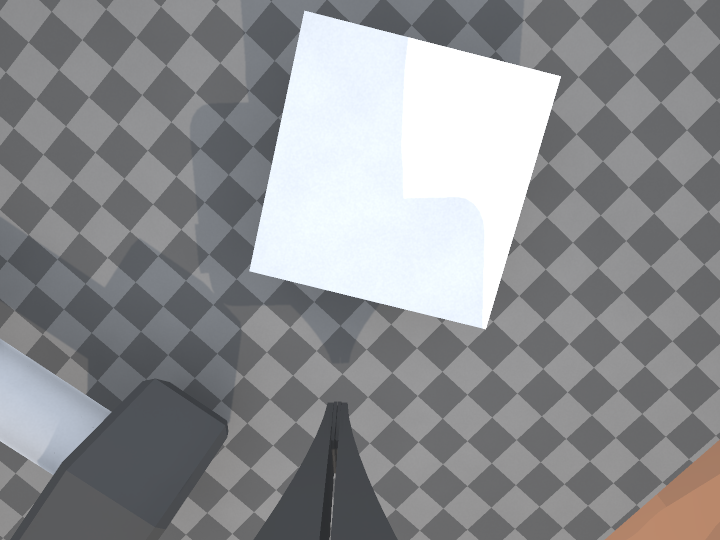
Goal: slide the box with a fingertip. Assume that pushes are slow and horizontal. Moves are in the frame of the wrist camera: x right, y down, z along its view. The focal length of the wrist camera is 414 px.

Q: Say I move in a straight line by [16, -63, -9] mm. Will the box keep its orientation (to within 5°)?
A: Yes

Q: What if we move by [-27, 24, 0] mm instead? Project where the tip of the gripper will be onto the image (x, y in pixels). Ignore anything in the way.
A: [264, 483]

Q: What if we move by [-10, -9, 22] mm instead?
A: [317, 378]

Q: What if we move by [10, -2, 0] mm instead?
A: [366, 413]

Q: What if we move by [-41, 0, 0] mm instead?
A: [223, 417]
